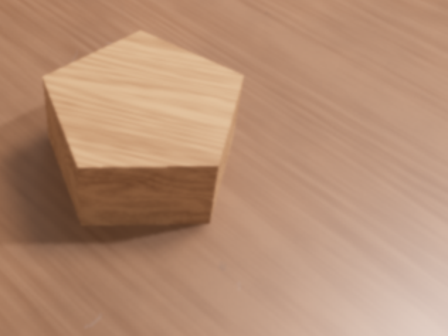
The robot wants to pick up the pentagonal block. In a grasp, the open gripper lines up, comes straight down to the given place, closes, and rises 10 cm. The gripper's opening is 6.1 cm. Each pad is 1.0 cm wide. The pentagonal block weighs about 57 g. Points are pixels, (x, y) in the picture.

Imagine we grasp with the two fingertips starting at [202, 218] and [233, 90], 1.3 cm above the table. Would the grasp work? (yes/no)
yes
